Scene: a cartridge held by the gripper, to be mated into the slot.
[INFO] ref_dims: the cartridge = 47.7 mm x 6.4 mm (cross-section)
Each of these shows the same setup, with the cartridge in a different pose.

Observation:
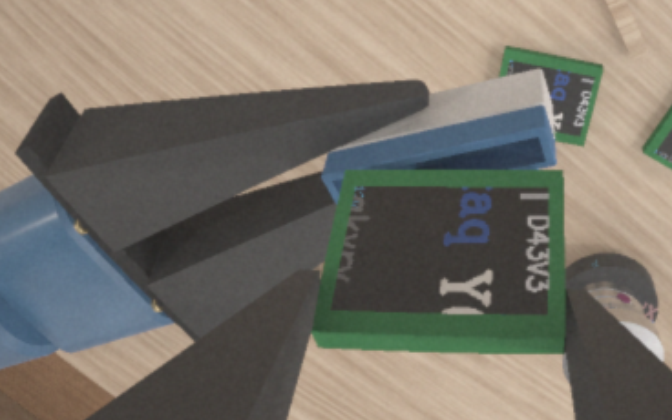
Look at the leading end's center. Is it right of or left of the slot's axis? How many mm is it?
right, 4 mm

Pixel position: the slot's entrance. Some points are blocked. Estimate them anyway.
(436, 171)

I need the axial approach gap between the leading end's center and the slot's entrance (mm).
4 mm

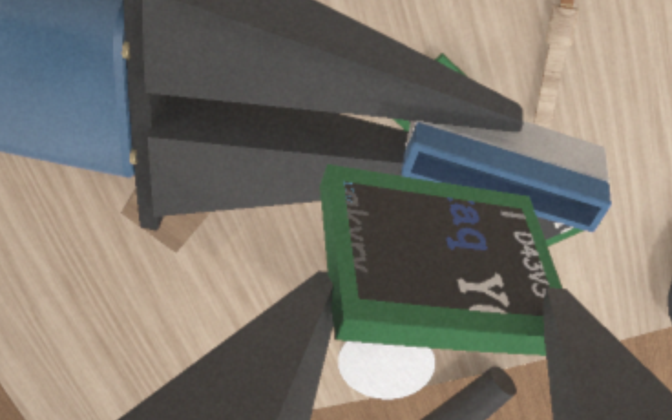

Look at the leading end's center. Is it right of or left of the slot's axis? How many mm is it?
left, 19 mm

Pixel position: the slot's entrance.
(507, 190)

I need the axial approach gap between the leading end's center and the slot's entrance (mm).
17 mm

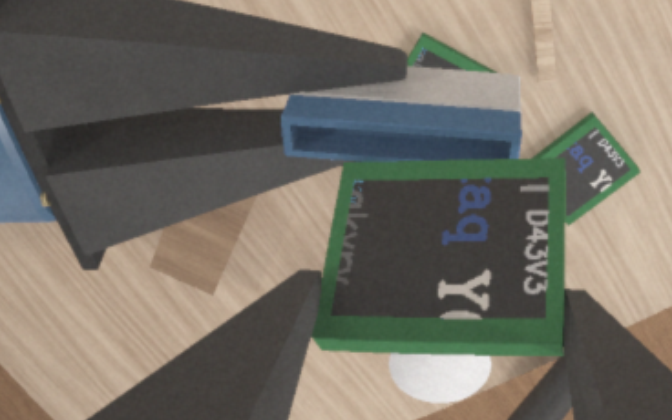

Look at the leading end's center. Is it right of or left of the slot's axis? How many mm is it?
right, 12 mm

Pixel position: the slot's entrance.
(399, 145)

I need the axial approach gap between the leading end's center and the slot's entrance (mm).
5 mm

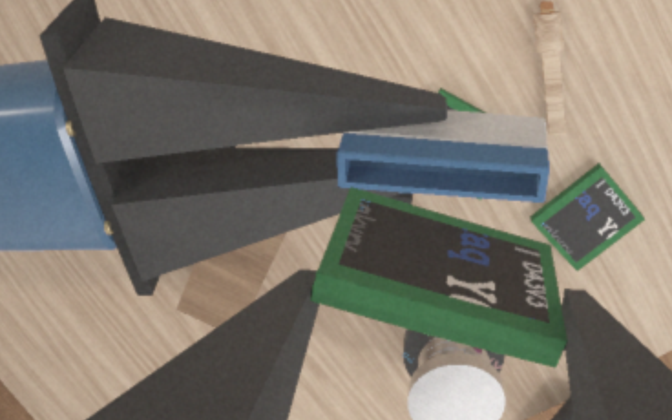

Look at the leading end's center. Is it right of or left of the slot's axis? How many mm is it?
right, 2 mm

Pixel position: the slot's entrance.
(442, 178)

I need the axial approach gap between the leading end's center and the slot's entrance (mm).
19 mm

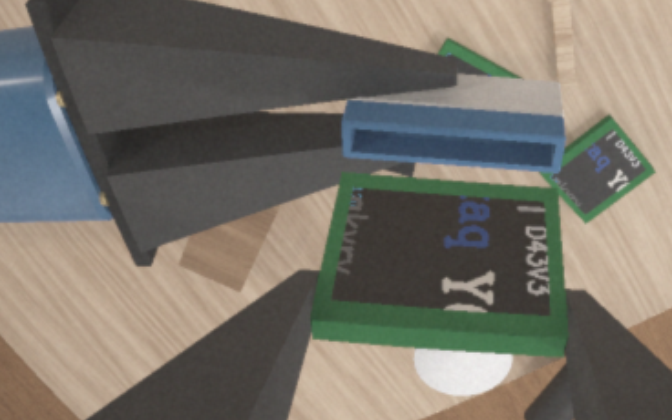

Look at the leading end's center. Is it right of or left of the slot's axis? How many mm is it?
0 mm

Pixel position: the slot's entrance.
(452, 148)

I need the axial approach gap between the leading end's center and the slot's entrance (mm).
15 mm

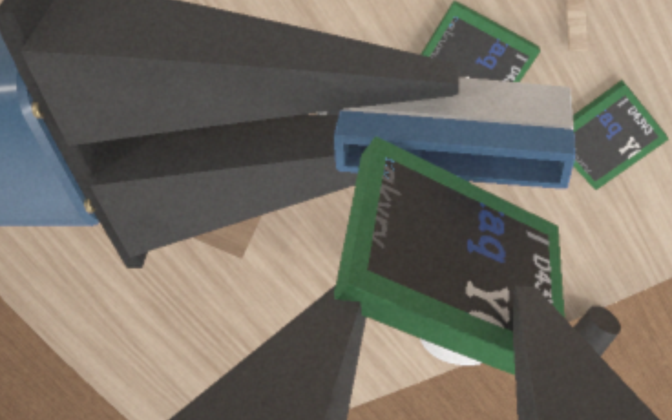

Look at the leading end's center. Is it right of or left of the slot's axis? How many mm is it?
right, 3 mm

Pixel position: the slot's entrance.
(453, 164)

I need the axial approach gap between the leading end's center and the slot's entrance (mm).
3 mm

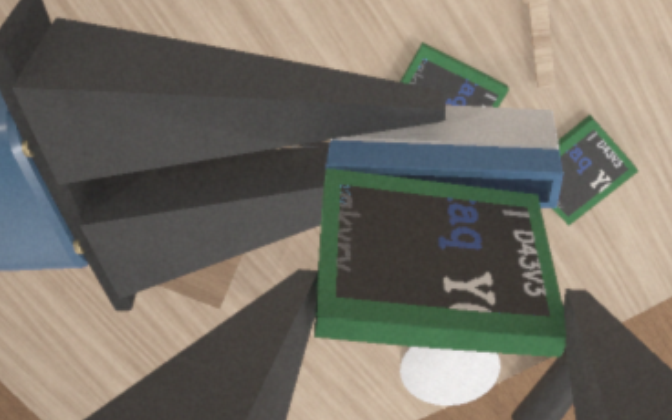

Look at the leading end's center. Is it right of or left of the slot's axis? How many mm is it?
left, 3 mm

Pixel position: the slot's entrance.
(444, 187)

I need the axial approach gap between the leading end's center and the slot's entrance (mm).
2 mm
